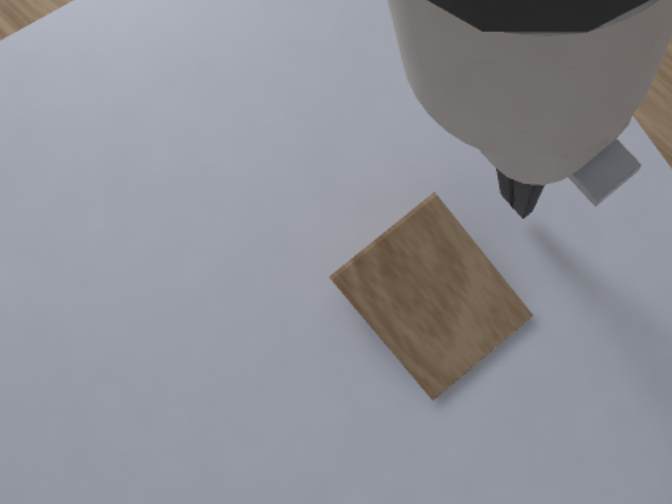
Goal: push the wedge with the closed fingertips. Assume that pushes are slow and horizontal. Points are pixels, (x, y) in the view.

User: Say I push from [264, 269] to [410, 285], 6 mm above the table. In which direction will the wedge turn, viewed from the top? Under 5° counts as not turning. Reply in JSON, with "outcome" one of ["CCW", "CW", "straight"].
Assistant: {"outcome": "CCW"}
